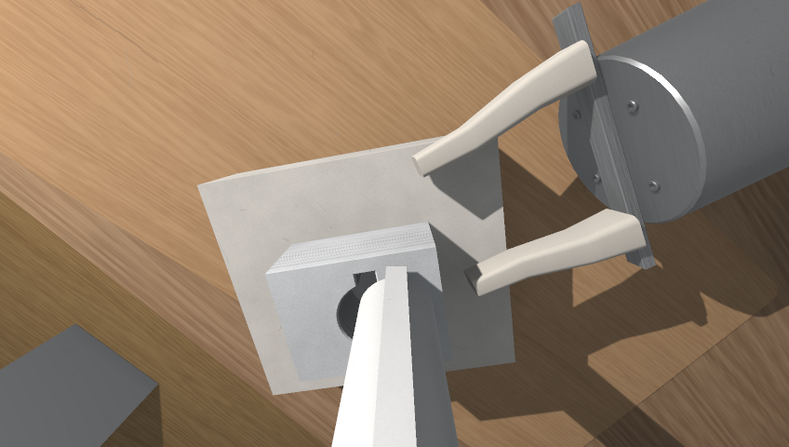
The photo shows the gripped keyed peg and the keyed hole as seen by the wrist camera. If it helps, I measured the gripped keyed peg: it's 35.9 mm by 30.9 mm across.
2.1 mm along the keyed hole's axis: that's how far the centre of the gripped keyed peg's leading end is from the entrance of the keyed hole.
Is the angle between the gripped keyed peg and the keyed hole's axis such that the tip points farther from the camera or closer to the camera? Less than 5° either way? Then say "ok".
ok
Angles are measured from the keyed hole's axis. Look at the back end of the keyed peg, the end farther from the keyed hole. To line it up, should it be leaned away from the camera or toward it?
Toward it
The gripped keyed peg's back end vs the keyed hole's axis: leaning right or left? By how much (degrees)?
0°
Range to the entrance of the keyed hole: 14.1 cm
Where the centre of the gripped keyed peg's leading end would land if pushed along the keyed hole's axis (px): (396,307)
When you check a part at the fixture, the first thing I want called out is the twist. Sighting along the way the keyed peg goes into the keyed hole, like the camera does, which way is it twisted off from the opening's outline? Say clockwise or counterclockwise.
clockwise
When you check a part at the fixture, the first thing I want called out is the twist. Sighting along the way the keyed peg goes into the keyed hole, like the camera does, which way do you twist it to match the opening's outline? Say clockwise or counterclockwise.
counterclockwise
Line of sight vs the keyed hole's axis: 34°
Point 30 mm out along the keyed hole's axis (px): (368,368)
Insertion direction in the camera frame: [0.01, -0.29, 0.96]
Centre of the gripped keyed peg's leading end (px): (396,310)
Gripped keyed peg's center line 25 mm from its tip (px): (395,353)
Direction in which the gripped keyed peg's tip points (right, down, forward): [0.01, -0.33, 0.94]
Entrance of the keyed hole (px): (374,316)
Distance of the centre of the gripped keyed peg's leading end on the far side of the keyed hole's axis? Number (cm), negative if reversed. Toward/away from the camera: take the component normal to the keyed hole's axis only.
-0.53
